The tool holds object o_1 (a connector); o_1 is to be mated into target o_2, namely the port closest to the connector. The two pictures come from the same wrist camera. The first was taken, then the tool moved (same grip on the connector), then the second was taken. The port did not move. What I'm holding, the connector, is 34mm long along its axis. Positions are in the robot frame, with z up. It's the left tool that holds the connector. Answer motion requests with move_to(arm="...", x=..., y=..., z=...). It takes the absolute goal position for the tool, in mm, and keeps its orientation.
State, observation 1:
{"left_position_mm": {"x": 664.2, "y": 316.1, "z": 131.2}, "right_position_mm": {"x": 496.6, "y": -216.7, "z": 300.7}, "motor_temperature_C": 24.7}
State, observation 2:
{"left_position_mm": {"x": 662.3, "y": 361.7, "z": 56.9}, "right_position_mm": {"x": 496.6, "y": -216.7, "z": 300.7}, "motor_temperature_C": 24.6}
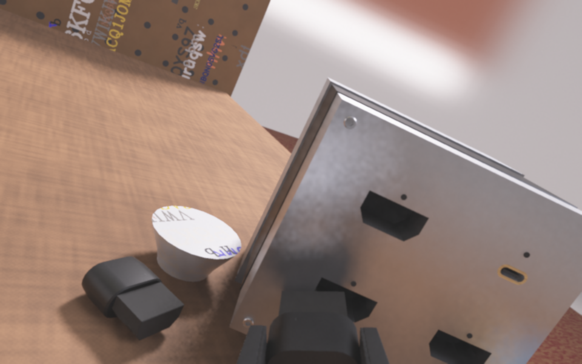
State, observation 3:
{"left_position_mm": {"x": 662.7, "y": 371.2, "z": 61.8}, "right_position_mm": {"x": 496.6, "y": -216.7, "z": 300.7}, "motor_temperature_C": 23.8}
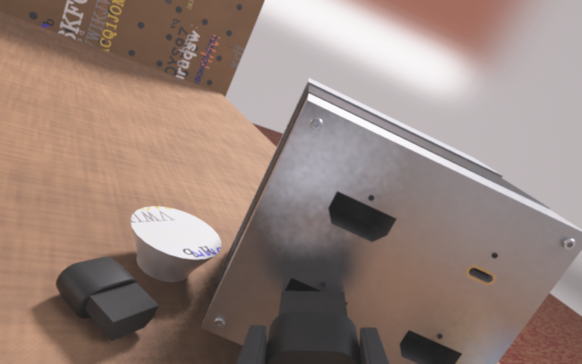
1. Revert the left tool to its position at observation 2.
move_to(arm="left", x=662.3, y=361.7, z=56.9)
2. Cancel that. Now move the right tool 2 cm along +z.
move_to(arm="right", x=496.6, y=-216.7, z=320.7)
